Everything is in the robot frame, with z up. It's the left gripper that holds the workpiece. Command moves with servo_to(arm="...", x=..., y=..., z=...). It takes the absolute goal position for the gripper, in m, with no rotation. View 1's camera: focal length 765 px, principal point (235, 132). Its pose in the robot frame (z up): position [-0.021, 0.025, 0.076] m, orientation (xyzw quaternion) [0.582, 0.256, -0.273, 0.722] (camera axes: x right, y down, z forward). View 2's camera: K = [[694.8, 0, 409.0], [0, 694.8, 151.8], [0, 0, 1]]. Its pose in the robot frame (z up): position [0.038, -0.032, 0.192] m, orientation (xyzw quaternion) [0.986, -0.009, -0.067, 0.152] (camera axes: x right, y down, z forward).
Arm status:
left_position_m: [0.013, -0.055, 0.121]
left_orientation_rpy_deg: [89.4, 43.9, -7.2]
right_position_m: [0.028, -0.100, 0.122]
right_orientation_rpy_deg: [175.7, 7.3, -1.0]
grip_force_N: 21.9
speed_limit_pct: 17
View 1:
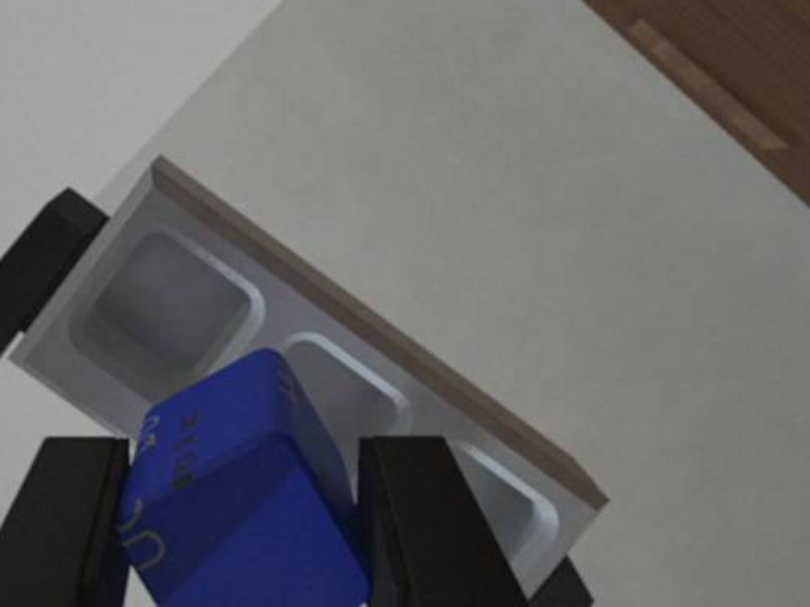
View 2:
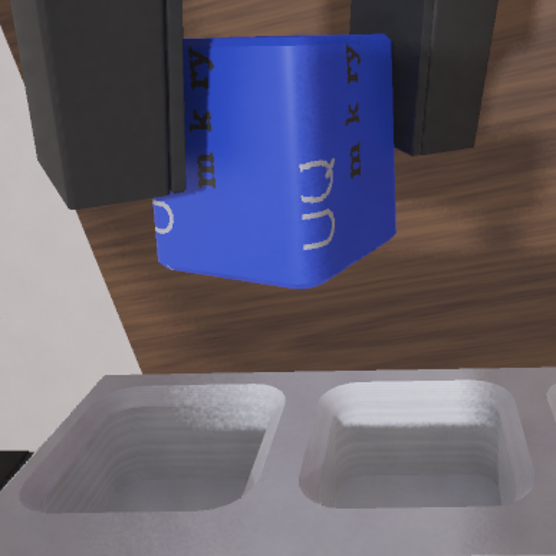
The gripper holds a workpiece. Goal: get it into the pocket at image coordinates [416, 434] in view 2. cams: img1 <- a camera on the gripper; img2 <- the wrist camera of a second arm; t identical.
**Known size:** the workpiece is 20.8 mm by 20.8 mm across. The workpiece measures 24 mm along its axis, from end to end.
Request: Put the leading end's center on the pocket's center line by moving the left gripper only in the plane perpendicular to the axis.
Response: servo_to(arm="left", x=0.028, y=-0.055, z=0.119)
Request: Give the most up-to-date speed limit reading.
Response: 17%
